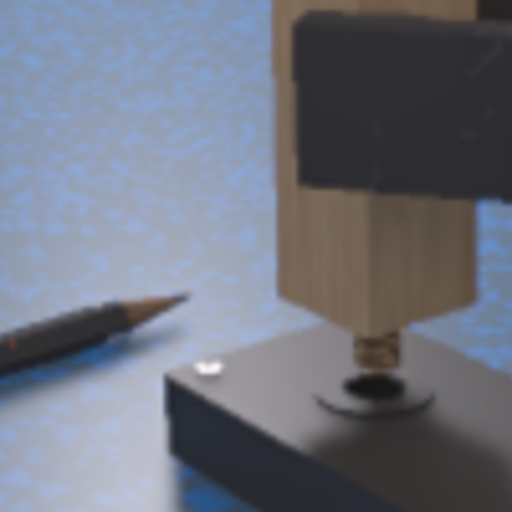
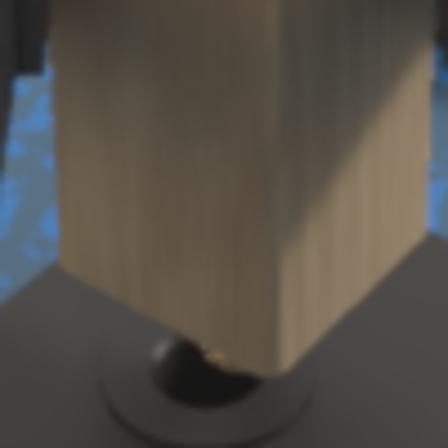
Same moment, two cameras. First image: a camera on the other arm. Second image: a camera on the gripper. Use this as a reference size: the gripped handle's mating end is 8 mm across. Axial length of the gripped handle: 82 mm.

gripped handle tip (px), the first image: [378, 363]
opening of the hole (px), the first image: [374, 386]
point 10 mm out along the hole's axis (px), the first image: [374, 328]
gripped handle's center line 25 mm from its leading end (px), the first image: [377, 215]
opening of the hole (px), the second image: [208, 365]
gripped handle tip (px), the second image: [245, 342]
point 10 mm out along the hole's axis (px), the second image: [206, 279]
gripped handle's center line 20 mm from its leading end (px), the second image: [244, 162]
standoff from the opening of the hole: 2.5 mm
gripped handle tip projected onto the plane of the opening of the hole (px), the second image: [245, 364]
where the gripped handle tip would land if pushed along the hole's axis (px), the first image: [378, 378]
